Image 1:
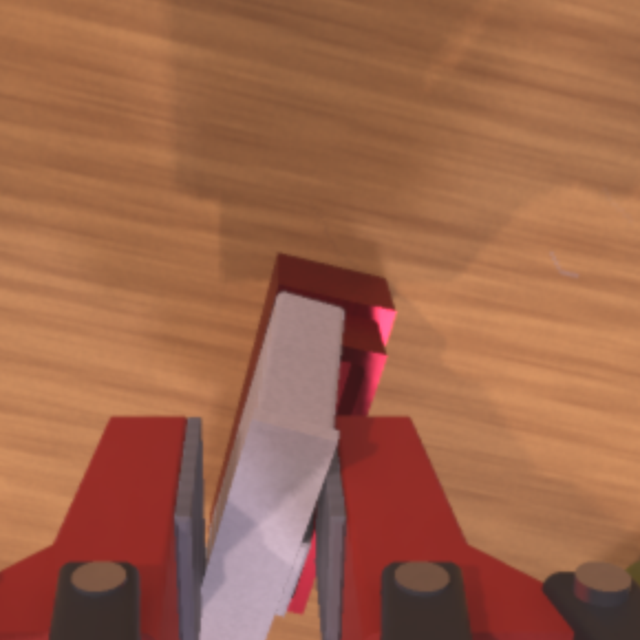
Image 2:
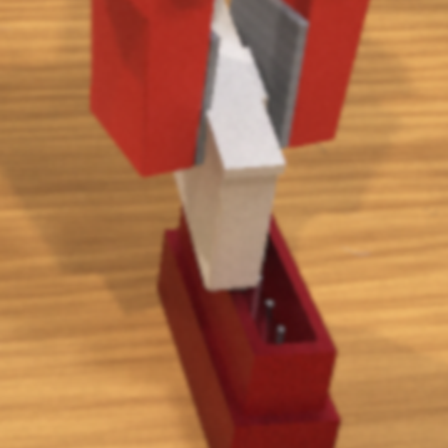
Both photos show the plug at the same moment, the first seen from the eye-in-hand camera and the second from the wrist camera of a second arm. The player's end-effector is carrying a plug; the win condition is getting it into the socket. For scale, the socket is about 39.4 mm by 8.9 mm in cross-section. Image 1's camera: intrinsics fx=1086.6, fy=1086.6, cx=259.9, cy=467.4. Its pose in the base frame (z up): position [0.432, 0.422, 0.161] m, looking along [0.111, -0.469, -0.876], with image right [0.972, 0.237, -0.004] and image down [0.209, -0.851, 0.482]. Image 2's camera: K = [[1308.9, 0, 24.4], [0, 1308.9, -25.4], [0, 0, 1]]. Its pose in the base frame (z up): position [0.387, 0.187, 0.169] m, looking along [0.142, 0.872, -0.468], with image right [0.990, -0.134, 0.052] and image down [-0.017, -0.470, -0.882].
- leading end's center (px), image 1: (273, 423)
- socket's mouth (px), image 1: (297, 484)
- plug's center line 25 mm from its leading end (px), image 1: (251, 548)
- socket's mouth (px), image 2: (255, 258)
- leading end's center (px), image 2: (205, 197)
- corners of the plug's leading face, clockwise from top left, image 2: (158, 120), (204, 116), (258, 286), (206, 291)
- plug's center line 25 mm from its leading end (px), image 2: (220, 90)
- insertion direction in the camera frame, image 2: [-0.05, 0.88, 0.47]
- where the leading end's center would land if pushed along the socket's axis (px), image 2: (202, 219)
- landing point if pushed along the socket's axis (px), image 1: (272, 408)
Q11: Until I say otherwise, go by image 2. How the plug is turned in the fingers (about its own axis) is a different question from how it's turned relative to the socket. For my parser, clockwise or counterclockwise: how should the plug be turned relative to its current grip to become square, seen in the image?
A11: counterclockwise
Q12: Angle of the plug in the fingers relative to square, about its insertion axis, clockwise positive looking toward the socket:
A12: +14°
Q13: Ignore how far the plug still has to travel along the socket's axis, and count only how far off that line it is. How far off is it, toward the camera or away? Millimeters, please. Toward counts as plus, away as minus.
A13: -7.7 mm
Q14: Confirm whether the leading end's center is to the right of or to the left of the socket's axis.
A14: left
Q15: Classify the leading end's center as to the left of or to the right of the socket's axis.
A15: left
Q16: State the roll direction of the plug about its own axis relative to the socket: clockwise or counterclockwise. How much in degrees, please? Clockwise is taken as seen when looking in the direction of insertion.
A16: clockwise, 1 degree
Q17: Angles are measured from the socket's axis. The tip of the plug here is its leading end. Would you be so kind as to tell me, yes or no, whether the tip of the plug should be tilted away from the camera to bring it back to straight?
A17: No
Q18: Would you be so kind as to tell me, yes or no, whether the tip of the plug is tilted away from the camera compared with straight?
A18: Yes
